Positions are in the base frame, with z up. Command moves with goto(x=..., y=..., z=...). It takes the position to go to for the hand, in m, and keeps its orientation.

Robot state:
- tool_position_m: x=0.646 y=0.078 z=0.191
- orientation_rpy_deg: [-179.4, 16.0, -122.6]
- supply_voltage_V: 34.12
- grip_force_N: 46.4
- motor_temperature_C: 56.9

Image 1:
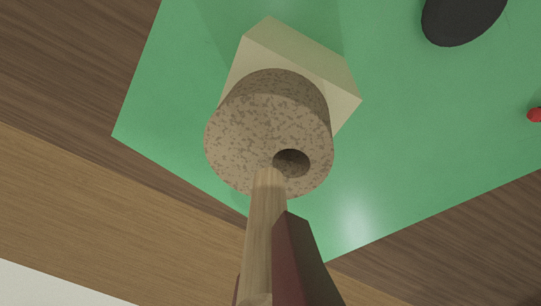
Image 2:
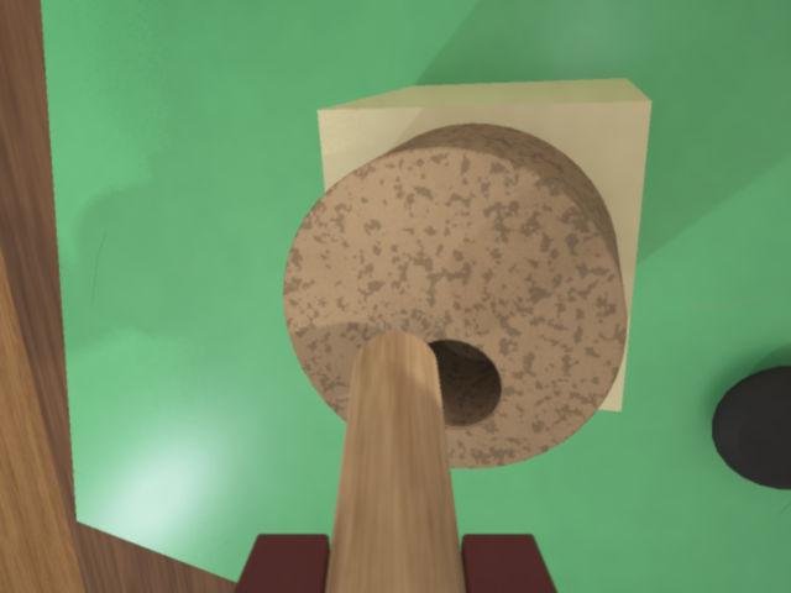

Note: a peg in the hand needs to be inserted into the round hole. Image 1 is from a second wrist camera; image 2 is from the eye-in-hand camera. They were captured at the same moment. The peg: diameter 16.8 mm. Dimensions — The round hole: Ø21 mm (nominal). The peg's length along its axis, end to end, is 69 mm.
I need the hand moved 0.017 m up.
goto(x=0.646, y=0.078, z=0.208)
